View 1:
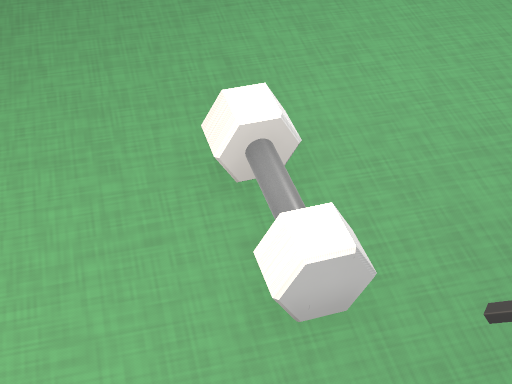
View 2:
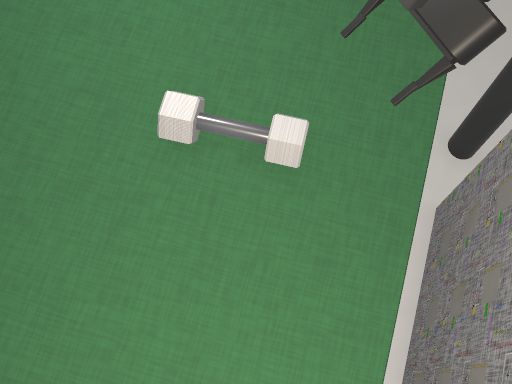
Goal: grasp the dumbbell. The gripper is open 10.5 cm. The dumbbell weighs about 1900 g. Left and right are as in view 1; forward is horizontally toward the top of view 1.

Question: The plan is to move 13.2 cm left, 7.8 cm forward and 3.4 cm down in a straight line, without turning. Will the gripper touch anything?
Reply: No.
